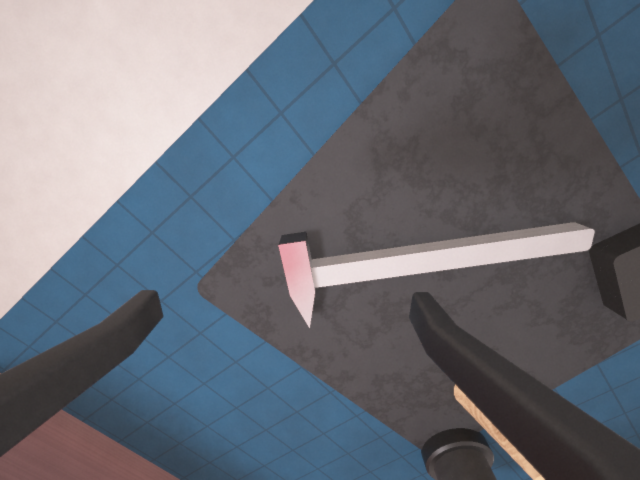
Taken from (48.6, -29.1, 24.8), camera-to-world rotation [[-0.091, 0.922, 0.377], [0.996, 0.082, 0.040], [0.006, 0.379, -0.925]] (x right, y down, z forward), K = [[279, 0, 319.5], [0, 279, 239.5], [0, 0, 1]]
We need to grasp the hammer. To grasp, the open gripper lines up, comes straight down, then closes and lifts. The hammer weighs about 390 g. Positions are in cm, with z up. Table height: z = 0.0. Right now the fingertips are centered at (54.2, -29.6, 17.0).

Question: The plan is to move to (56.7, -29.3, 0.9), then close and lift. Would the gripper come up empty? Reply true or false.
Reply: true

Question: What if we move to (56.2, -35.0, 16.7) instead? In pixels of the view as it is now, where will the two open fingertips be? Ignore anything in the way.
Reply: (22, 334) and (252, 335)

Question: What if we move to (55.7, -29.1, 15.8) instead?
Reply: (196, 317) and (406, 318)
